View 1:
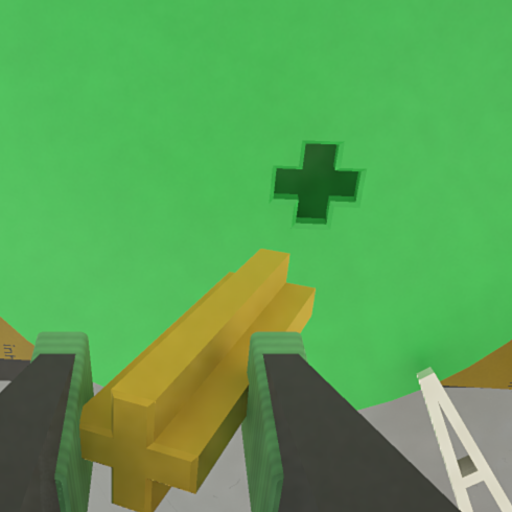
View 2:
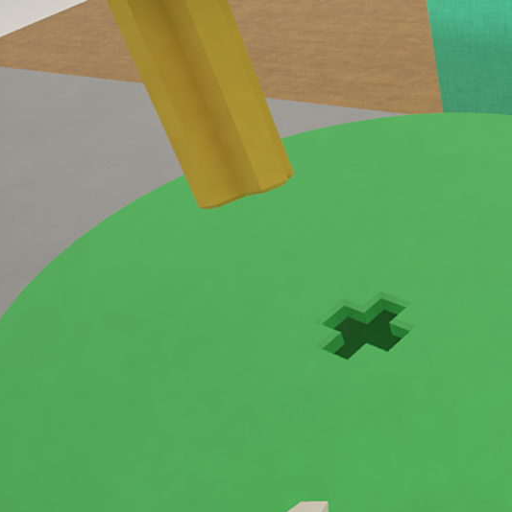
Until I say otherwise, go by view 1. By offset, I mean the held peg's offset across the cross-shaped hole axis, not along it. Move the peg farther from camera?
No

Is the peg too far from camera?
Yes

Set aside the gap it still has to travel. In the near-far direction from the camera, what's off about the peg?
It's too far from the camera.

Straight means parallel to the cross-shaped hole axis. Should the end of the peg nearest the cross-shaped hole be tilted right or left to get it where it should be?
left

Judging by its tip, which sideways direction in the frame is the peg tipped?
Right

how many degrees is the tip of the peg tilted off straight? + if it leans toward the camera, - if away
-13°

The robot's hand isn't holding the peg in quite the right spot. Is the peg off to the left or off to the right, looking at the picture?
It's off to the left.

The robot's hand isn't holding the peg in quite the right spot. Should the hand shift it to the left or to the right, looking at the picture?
It should shift it to the right.

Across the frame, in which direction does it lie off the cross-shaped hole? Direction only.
left
